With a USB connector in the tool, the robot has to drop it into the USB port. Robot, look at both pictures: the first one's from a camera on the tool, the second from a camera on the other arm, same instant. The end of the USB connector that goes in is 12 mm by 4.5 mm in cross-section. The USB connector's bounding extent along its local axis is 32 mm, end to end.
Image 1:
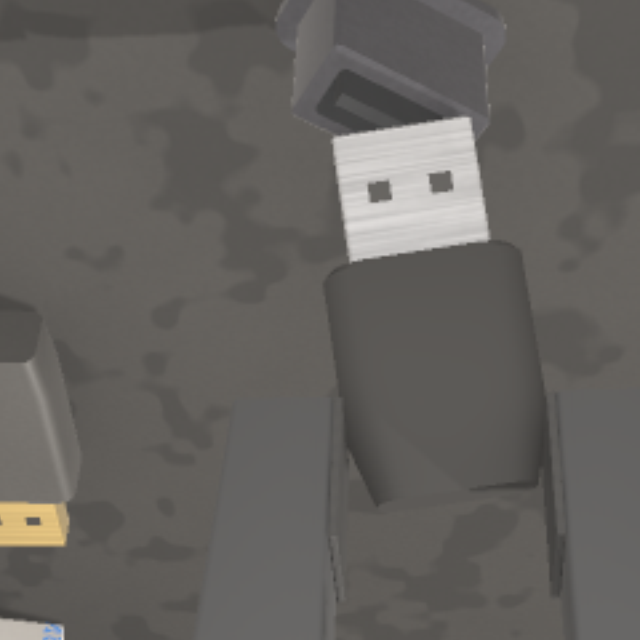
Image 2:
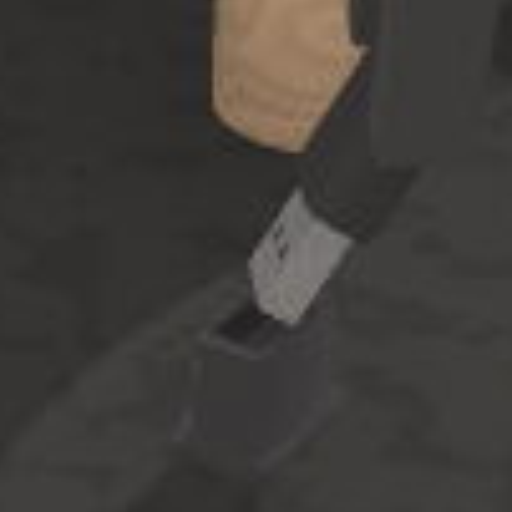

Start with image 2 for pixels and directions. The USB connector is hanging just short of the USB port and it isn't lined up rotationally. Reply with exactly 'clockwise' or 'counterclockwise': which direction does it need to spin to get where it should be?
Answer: clockwise
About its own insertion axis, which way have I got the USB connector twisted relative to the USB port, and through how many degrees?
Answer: Counterclockwise, through 34 degrees.
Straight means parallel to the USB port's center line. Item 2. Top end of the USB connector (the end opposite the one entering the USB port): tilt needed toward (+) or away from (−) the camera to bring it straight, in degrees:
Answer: 11°
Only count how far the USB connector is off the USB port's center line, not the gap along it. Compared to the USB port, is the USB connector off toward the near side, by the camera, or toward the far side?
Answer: Toward the far side, 1 mm.
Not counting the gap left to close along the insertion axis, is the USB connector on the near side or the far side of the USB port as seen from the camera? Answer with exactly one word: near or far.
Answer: far
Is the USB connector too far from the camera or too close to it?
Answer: Too far from the camera, by 1 mm.
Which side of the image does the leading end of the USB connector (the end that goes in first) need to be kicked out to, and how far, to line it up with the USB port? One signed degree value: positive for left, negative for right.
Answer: -28°
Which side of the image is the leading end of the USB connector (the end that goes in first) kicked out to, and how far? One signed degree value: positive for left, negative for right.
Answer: 28°
